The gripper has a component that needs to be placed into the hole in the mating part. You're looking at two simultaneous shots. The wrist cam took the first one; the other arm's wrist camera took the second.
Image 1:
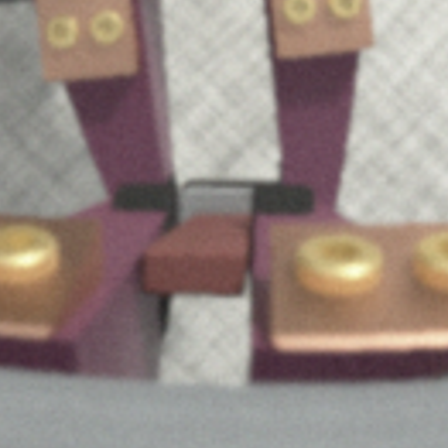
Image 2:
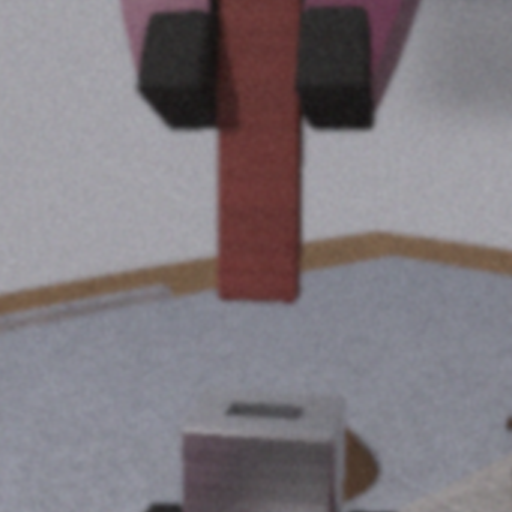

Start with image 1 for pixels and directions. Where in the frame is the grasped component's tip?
[223, 226]
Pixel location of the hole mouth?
[227, 233]
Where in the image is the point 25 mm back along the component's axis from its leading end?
[213, 242]
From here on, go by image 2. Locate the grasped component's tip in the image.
[259, 298]
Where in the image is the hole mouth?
[265, 410]
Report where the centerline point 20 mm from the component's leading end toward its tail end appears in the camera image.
[260, 121]
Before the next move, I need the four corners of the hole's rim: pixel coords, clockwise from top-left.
[232, 401], [305, 406], [300, 420], [224, 415]
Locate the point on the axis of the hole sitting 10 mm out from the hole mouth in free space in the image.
[264, 332]
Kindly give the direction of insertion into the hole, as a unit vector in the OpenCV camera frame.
[-0.02, 0.96, 0.27]
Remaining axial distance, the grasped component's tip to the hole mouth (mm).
15 mm
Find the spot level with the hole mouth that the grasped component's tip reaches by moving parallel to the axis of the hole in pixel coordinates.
[260, 418]
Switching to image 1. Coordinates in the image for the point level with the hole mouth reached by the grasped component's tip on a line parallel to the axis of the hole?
[227, 219]
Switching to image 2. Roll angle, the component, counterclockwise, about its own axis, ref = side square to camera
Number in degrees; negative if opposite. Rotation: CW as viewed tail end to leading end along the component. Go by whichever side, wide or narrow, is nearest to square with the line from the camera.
-12
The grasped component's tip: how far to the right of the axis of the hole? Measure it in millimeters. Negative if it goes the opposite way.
-1
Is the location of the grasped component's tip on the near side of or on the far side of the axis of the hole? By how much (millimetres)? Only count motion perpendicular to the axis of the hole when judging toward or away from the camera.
2 mm to the near side
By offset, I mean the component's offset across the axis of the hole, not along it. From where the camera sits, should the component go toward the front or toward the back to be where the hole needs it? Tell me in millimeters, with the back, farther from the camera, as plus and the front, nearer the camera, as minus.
+2 mm
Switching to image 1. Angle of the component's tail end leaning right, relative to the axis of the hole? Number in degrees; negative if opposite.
0
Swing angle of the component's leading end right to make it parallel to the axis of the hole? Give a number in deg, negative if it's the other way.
0
